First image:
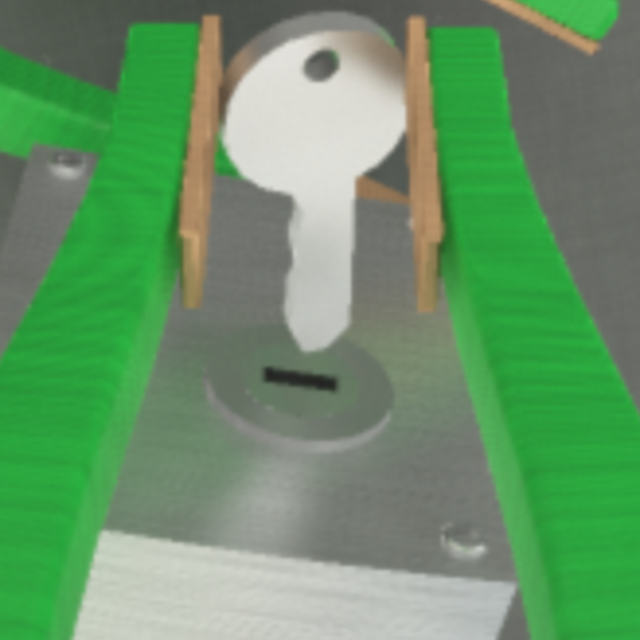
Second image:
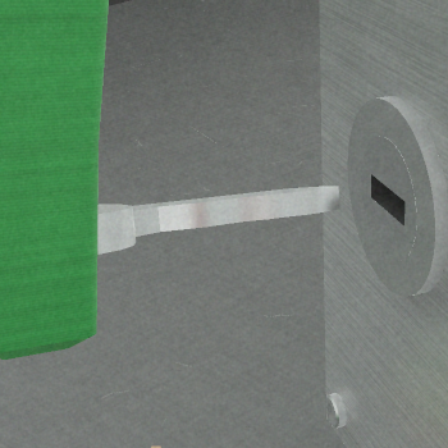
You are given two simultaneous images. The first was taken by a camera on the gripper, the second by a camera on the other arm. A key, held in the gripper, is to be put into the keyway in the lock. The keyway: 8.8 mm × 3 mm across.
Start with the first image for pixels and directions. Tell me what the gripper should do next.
Tilt the key's back end 9 degrees right and 10 degrees away from the camera, pivoting on its tip. Roll it 19 degrees clockwise, as seen from its back end. Shift the key 1.5 mm away from the camera. Then guide it straight in.

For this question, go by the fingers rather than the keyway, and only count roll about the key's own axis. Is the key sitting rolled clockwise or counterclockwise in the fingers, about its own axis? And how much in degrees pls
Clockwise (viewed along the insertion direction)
19 degrees counterclockwise
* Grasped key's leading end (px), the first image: (311, 343)
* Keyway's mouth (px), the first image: (300, 379)
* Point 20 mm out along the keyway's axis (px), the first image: (333, 242)
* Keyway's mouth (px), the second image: (387, 199)
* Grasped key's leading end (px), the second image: (333, 197)
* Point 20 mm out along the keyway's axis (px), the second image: (219, 232)
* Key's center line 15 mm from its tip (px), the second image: (212, 211)
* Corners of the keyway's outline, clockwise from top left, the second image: (371, 173), (405, 201), (404, 226), (371, 197)
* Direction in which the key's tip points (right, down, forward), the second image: [0.87, -0.16, 0.46]
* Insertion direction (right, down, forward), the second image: [0.94, -0.21, 0.25]
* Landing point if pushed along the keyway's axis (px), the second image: (387, 187)
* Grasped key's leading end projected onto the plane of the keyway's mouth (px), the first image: (300, 387)

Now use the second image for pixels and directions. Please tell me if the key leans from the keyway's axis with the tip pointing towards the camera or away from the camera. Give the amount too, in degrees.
13 degrees away
